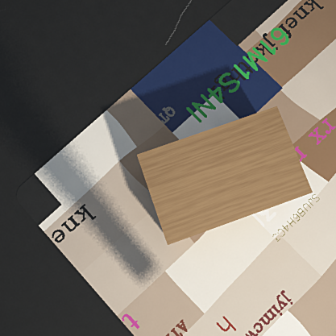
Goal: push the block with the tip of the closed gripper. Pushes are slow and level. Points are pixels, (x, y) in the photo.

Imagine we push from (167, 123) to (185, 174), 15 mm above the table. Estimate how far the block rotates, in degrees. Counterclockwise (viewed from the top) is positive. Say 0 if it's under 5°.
25
